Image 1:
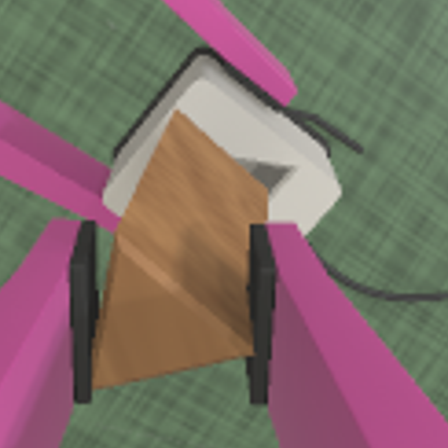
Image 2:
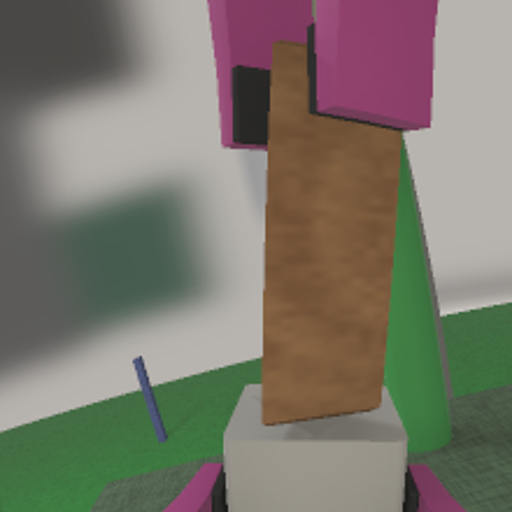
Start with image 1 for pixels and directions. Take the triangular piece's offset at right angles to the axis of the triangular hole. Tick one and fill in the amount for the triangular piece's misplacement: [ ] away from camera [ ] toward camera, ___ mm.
Toward camera, 6.2 mm
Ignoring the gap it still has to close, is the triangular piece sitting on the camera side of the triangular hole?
Yes
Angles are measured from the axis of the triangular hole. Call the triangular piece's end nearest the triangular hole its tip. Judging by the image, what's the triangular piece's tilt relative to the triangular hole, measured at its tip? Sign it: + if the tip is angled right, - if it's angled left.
4.1°
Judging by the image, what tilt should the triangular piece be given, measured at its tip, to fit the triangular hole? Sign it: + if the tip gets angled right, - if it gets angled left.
-4.1°
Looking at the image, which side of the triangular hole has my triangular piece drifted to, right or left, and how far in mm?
Left, 5.2 mm
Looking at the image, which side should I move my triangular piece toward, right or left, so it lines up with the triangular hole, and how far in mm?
Right, 5.2 mm
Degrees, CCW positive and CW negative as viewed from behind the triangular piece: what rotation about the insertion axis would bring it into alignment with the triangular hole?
33.5°
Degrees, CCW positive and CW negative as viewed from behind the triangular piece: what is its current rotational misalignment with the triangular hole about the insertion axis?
-33.5°
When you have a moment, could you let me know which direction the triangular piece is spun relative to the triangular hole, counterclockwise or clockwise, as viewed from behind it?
Clockwise
